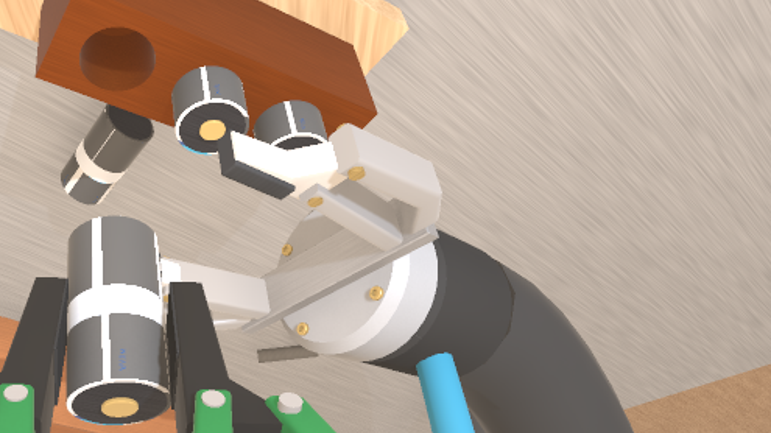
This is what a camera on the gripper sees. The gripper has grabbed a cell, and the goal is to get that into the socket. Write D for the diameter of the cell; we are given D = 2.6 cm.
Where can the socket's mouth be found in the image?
(117, 60)
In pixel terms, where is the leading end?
(112, 244)
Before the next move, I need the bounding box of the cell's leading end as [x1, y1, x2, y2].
[67, 214, 157, 271]
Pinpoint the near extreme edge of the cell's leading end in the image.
(111, 214)
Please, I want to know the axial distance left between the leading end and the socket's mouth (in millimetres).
74.0
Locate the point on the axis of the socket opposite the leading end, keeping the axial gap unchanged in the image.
(122, 228)
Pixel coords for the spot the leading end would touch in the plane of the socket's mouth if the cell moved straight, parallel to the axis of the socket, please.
(109, 78)
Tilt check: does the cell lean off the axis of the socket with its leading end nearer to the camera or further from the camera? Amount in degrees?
1° further
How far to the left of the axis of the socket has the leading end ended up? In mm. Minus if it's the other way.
2.8
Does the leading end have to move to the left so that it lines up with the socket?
No
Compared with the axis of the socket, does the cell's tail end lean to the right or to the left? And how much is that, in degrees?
1° right
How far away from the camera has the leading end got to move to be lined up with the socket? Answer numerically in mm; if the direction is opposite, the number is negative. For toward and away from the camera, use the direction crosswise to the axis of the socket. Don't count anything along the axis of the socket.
-7.3
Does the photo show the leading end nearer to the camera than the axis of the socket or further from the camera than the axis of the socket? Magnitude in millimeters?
7.3 mm further
